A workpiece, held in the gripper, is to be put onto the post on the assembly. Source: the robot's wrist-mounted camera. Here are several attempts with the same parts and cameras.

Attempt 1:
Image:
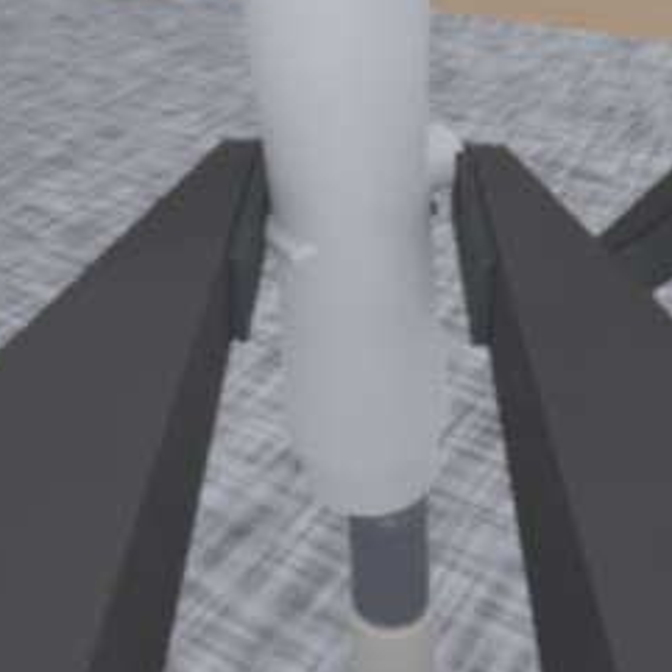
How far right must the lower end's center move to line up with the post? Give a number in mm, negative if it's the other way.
+2

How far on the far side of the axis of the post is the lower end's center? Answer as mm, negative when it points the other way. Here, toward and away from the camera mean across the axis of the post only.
-2

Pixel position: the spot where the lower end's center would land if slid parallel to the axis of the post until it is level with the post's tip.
(372, 505)

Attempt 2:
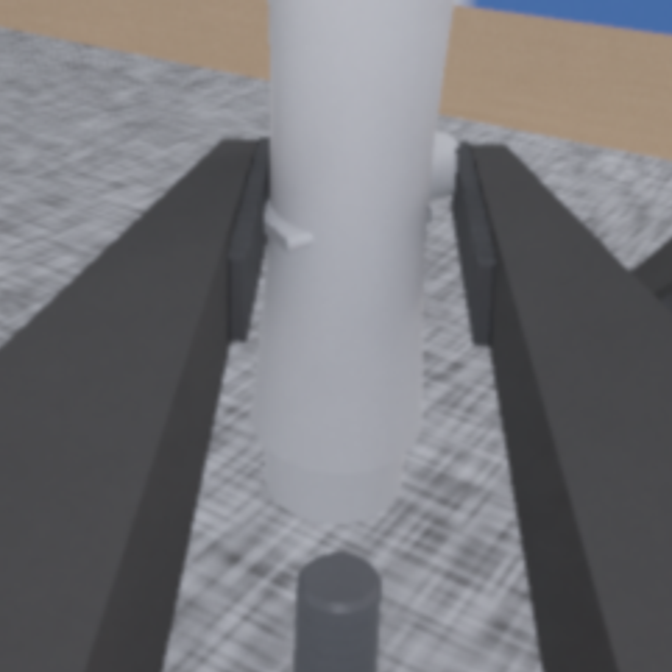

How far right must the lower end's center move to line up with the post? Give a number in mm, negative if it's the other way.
+1

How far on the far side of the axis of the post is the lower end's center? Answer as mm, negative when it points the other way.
+4

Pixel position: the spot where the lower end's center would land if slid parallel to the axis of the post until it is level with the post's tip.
(329, 555)

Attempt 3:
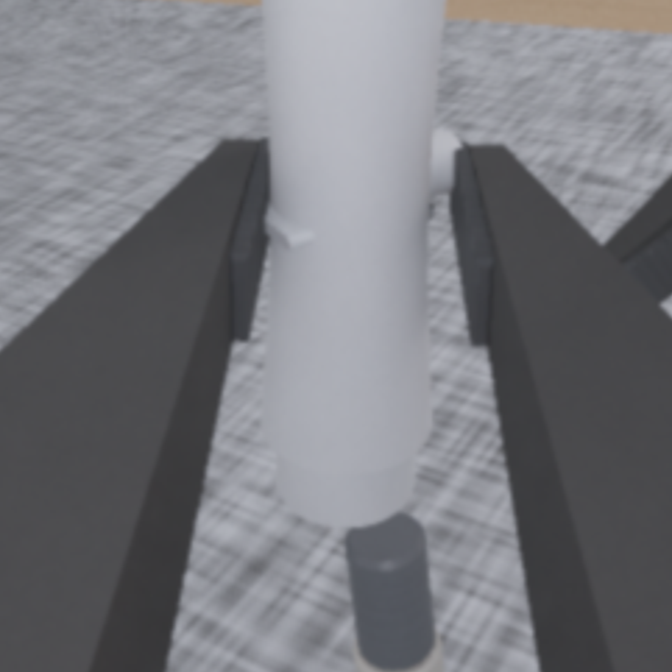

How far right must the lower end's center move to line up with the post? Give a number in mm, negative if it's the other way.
+4

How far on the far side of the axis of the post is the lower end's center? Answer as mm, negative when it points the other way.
-2

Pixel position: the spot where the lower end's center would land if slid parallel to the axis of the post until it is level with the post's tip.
(354, 552)

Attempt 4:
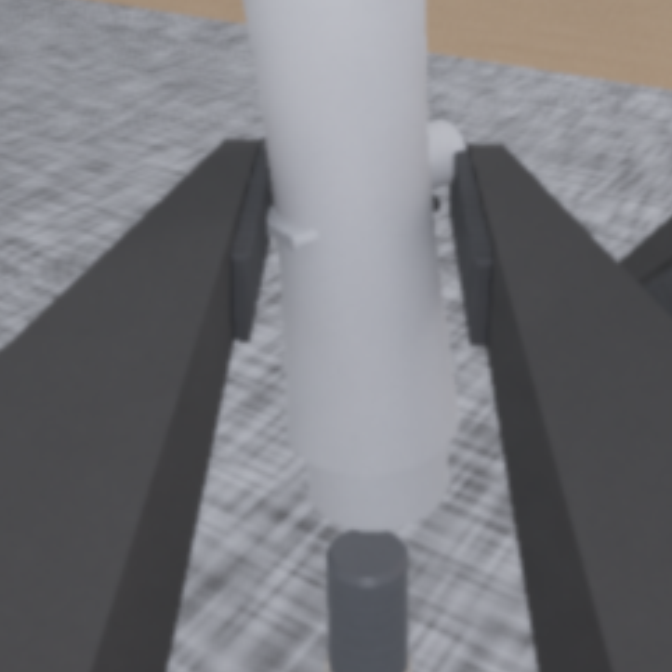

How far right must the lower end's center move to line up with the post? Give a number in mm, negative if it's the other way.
-2

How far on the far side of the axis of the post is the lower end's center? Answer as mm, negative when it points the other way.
-3

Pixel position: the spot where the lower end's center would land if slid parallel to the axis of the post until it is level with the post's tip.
(379, 566)

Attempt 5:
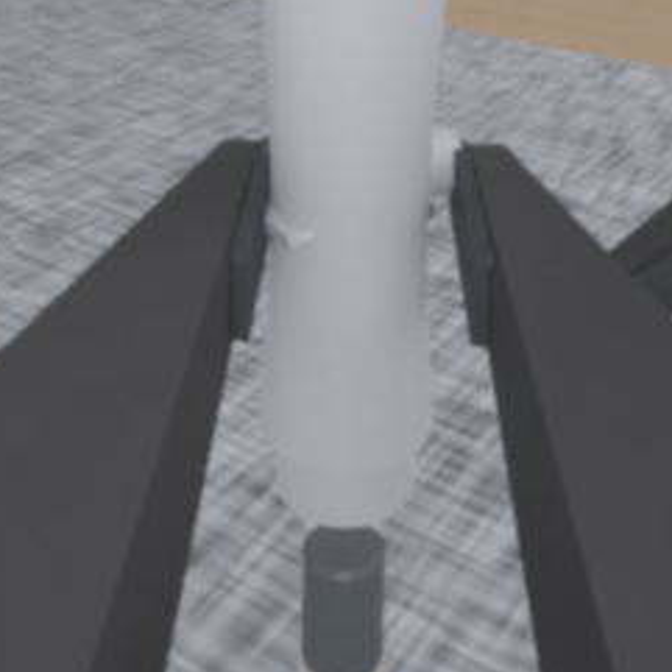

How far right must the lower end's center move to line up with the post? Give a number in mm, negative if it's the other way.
0

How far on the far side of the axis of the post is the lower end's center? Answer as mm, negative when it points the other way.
0

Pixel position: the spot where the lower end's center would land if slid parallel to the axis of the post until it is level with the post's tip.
(344, 543)

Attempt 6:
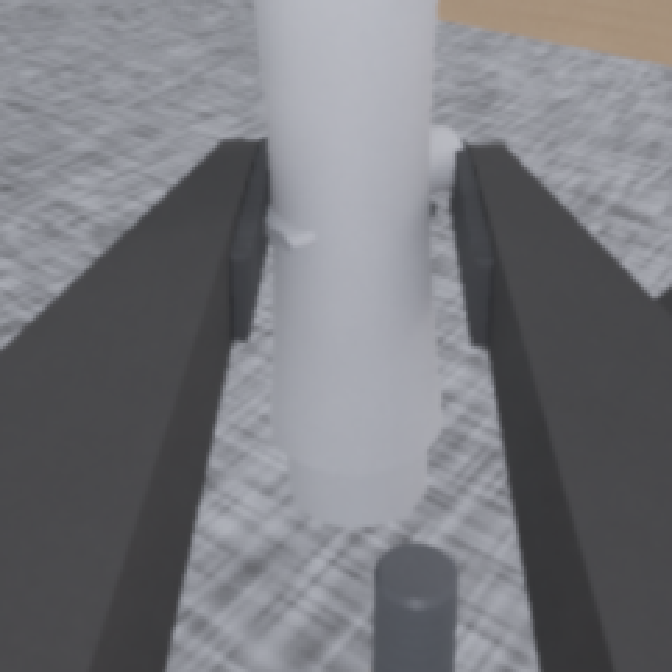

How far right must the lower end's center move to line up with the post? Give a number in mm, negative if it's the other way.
+8

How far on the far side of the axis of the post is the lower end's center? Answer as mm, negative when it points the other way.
+3

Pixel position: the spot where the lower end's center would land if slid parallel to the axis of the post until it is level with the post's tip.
(356, 550)

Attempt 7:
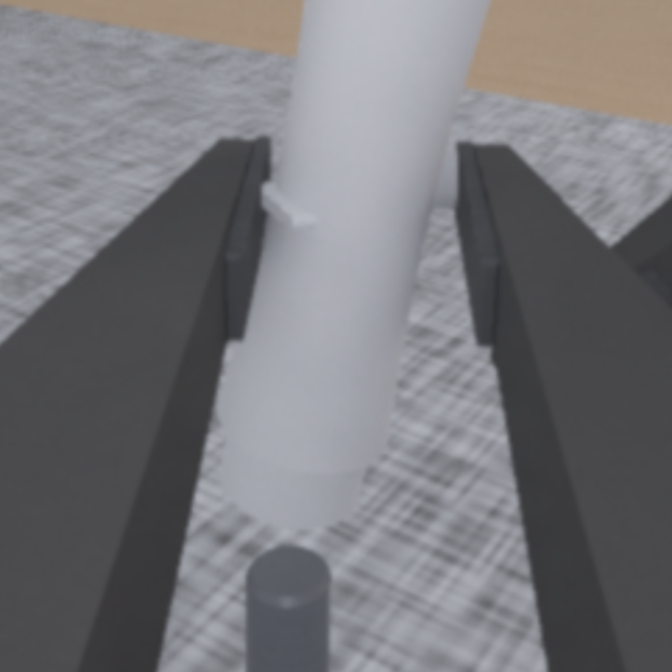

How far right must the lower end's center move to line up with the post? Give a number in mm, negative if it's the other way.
0

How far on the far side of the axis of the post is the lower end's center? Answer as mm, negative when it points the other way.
0

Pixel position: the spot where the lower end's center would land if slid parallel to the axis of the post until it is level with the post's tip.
(288, 570)

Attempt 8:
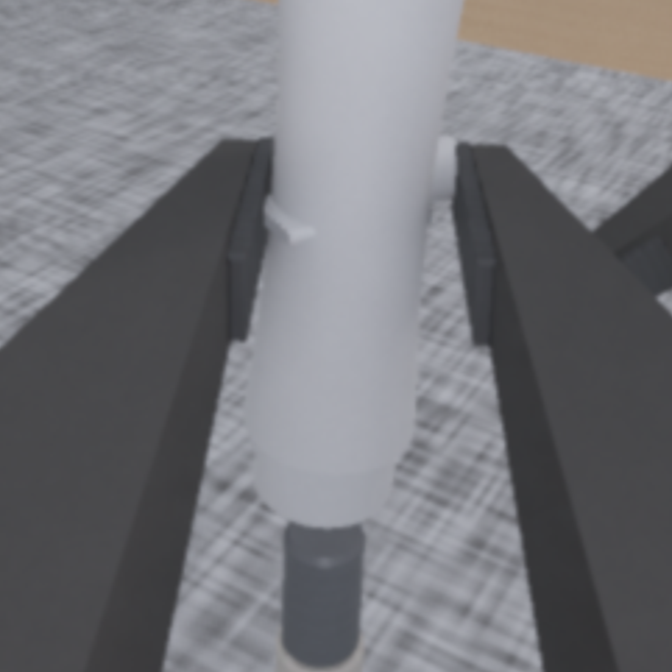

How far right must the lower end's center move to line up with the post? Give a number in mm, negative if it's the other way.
+1

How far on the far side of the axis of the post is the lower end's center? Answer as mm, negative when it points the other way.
-3

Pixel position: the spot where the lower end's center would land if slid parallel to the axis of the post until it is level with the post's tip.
(320, 549)
